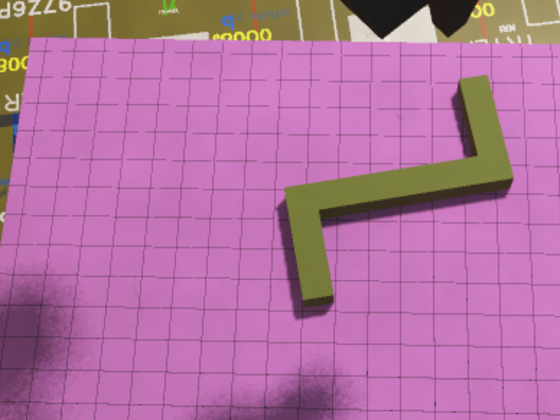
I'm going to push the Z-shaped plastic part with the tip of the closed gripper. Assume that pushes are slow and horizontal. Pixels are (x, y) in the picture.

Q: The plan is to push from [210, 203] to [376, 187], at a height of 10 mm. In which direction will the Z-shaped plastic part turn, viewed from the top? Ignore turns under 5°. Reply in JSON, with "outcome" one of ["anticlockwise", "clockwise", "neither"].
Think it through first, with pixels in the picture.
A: In the picture, it goes mostly right.
The center of mass is at [398, 187].
The push's line passes through the center of mass.
Pushing right, through the center of mass, slides it with almost no turn.
Answer: {"outcome": "neither"}
